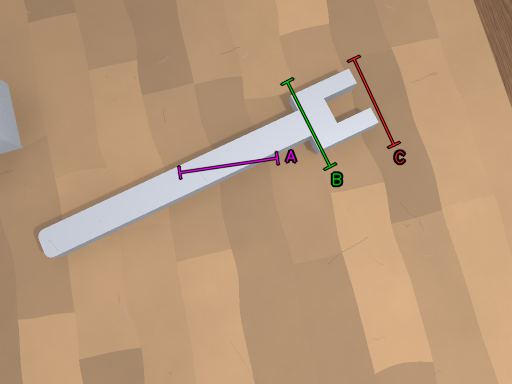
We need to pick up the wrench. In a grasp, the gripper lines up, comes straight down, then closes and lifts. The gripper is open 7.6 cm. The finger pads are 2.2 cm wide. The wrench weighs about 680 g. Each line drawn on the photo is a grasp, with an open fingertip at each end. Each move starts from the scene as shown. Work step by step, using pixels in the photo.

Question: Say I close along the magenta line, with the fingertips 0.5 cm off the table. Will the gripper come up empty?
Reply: Open fingertips: [179, 172] and [277, 158]
Way in: a finger hits the wrench at [177, 184].
Answer: Yes

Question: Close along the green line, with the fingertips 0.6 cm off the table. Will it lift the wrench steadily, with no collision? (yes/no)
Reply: Open fingertips: [287, 81] and [330, 166]
Way in: clear.
The fingers overlap it by 0.7 cm from their tips.
Width at the pads: 4.8 cm
Once gripped, the pads press on it head-on.
Weight: about 680 g
Center of mass: [223, 163], 7.4 cm horizontally from the middle of where it's gripped
That's more twist than the pads can resist.
Answer: no
